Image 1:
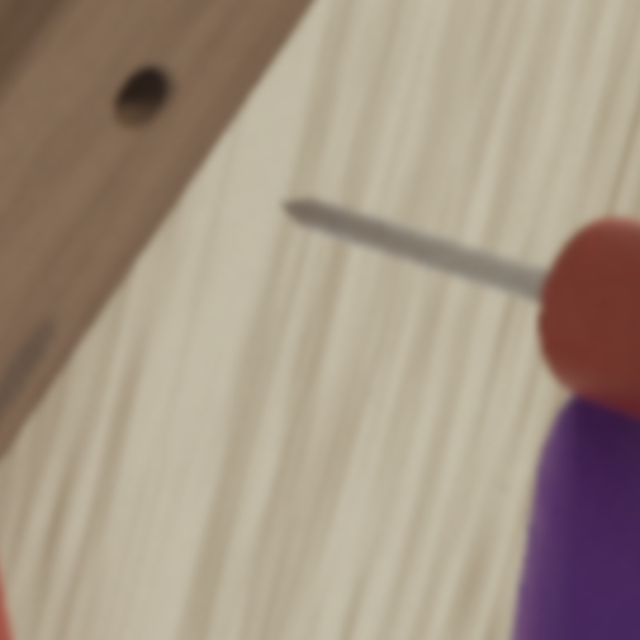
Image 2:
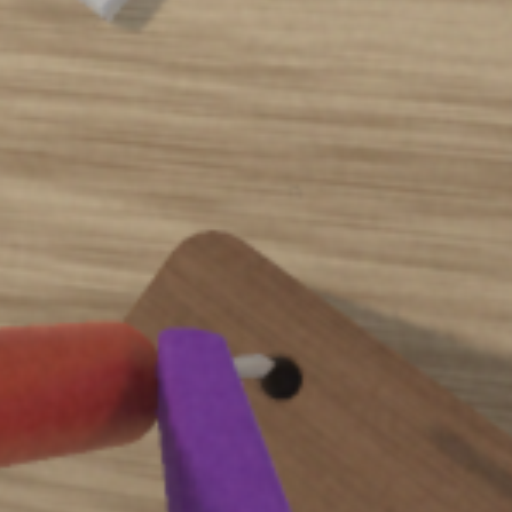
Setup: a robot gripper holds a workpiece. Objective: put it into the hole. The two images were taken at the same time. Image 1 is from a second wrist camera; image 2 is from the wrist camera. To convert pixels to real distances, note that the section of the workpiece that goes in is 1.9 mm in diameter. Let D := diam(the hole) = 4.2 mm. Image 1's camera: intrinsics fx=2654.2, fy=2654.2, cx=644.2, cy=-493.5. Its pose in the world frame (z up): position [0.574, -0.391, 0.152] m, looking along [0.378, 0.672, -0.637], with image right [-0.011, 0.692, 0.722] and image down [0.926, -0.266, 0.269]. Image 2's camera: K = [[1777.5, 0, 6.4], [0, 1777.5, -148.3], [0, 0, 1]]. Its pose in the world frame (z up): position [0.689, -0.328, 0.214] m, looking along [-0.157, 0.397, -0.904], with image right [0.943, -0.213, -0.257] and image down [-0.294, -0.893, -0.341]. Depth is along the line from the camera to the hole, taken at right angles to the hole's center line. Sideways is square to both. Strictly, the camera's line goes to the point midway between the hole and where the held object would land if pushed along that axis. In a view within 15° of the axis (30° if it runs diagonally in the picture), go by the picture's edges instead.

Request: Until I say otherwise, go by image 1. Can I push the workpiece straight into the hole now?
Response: Not yet. Tilt the workpiece's tail end 9° down in the image and 16° away from the camera, pivoting on its tip. Then slide it straight in.
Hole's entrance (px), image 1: (144, 100)
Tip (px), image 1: (281, 204)
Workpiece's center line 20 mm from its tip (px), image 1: (484, 268)
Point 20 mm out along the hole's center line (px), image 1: (351, 241)
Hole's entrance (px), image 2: (280, 378)
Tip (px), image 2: (272, 363)
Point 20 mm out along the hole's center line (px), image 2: (253, 361)
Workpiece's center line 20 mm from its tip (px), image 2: (172, 375)
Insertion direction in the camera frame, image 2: [0.26, 0.34, 0.90]
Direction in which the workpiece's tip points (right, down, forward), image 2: [0.53, 0.19, 0.83]
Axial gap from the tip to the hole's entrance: 13.4 mm
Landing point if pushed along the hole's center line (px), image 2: (289, 374)
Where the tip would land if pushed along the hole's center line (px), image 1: (146, 112)
